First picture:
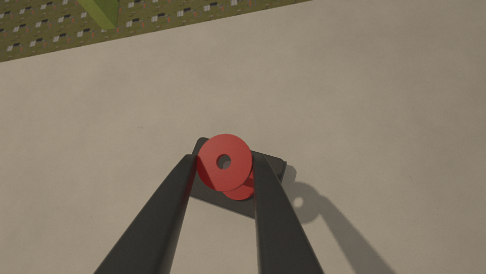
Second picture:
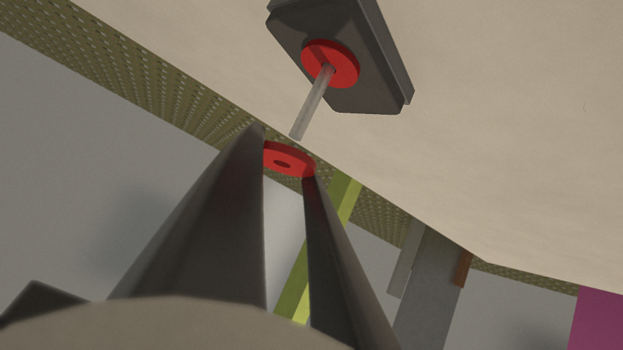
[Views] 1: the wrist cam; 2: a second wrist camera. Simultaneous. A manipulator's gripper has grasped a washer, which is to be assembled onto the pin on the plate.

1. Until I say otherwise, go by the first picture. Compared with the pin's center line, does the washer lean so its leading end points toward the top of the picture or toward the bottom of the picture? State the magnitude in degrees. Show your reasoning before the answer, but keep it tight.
Leading end at x=225, y=162
10 mm back along its center line: x=220, y=160
If it were straight, that would be at x=222, y=158
The difference has a component of 1.8 px toward the bottom of the picture
At about 1.67 px/mm, that's 1.8 / 1.67 = 1.1 mm
Its back end leans asin(1.1 / 10) = 6° that way, so its leading end points toward the top of the picture
Answer: 6° up
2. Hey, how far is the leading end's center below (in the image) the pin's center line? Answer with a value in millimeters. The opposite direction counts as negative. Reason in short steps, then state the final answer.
Leading end at x=225, y=162, pin at x=228, y=166
Gap along the axis ≈ 11.9 mm
Pushed straight on, it lands at x=229, y=167
Its miss has a component of 1.2 px toward the bottom of the picture
Scale that way ≈ 1.46 px/mm
Offset = 1.2 / 1.46 = 0.8 mm
Answer: 0.8
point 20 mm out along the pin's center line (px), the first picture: x=221, y=158
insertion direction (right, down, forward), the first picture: [0.14, 0.35, 0.93]
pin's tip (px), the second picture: x=294, y=137
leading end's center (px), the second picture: x=284, y=156
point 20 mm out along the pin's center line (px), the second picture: x=278, y=170
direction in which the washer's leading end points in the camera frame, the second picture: [0.28, -0.92, 0.28]
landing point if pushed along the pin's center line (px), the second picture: x=294, y=136
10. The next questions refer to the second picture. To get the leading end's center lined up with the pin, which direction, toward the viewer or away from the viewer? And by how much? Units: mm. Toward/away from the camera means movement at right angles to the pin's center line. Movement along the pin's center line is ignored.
1.0 mm away
